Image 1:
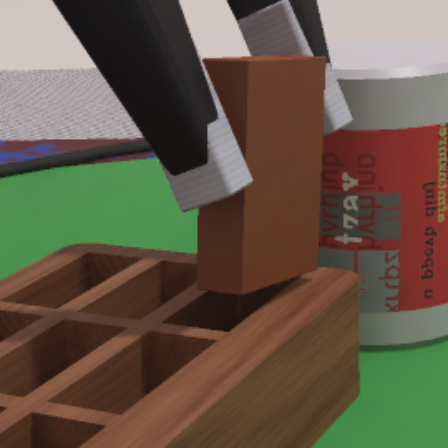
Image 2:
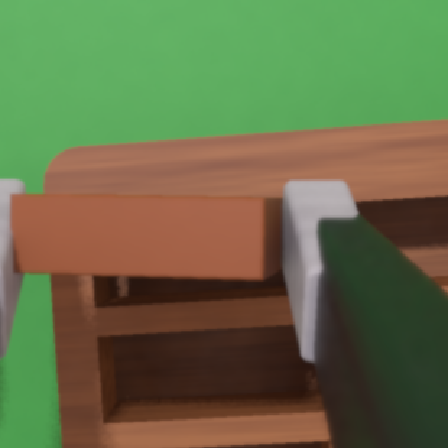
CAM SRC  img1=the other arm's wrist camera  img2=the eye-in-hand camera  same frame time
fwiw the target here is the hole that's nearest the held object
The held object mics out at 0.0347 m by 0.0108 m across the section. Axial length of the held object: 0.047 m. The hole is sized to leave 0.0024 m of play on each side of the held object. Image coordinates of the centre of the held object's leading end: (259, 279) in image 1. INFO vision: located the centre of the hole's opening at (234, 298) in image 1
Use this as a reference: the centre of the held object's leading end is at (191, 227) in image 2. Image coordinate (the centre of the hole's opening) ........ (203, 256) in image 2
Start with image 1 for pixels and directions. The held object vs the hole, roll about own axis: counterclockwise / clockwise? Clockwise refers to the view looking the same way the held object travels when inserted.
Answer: clockwise
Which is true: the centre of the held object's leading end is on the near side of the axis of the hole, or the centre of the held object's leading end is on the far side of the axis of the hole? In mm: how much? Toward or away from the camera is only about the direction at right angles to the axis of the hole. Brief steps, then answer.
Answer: Leading end at (259, 279), hole at (234, 298)
Gap along the axis ≈ 4.4 mm
Pushed straight in, it lands at (259, 298)
Its miss has a component of 1.1 px to the near side
Scale that way ≈ 1.49 px/mm
Offset = 1.1 / 1.49 = 0.7 mm
Answer: near side, 0.7 mm
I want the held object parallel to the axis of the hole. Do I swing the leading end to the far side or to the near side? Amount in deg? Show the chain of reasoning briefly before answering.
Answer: If it were straight, the held object would be seen about 72° from end-on
It's seen about 79° from end-on
Its back end leans 79 - 72 = 7° to the far side, so its leading end points to the near side
Answer: far side, 7°
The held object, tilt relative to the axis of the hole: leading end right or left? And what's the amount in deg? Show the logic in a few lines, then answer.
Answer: Leading end at (259, 279)
30 mm back along its center line: (263, 140)
If it were straight, that would be at (255, 143)
The difference has a component of 8.2 px right
At about 4.77 px/mm, that's 8.2 / 4.77 = 1.7 mm
Its back end leans asin(1.7 / 30) = 3° that way, so its leading end points left
Answer: left, 3°
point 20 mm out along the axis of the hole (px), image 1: (231, 209)
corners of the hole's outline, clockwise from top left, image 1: (160, 322), (239, 268), (301, 275), (228, 332)
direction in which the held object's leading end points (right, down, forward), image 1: [-0.01, 0.98, 0.19]
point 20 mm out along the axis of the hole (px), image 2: (200, 262)
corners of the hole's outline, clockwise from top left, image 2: (88, 219), (314, 204), (320, 294), (94, 308)
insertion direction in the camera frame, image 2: [0.08, -0.04, 1.00]
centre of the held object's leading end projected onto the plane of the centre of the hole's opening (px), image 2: (192, 227)
